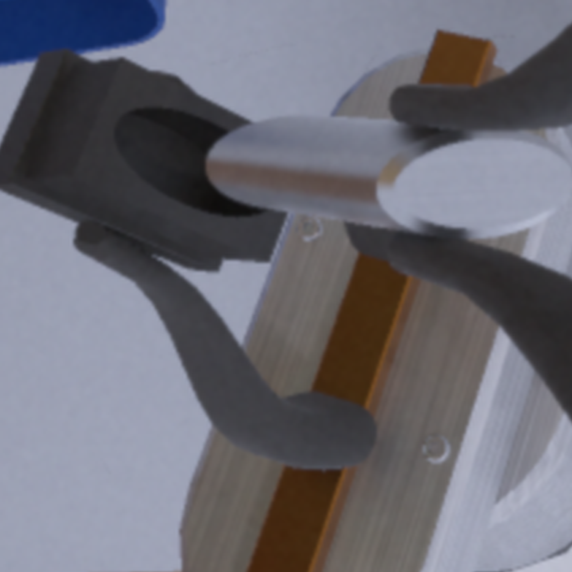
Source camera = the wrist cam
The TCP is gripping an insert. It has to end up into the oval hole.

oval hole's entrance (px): (198, 163)
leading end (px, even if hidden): (296, 161)
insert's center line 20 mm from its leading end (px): (397, 173)
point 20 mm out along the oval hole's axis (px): (281, 162)
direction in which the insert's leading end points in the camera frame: [-0.62, -0.01, 0.78]
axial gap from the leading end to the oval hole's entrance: 21.7 mm
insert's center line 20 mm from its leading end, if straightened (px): (399, 159)
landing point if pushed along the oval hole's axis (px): (205, 162)
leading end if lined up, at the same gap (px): (289, 161)
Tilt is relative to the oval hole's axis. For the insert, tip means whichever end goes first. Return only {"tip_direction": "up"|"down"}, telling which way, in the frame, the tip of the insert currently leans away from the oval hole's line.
{"tip_direction": "up"}
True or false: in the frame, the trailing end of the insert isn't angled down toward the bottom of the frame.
False
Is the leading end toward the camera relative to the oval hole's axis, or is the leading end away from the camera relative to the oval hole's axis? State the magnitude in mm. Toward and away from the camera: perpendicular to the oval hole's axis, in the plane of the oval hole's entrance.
0.8 mm away
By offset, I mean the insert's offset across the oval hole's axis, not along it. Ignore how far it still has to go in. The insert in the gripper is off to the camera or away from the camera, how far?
Away from the camera, 0.8 mm.
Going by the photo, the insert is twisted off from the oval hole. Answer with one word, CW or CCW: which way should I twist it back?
CW
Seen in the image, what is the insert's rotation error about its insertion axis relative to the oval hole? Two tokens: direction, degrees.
anticlockwise 25
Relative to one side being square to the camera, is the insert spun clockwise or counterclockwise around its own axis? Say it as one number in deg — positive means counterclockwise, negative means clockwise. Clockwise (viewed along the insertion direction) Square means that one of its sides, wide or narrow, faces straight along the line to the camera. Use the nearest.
8
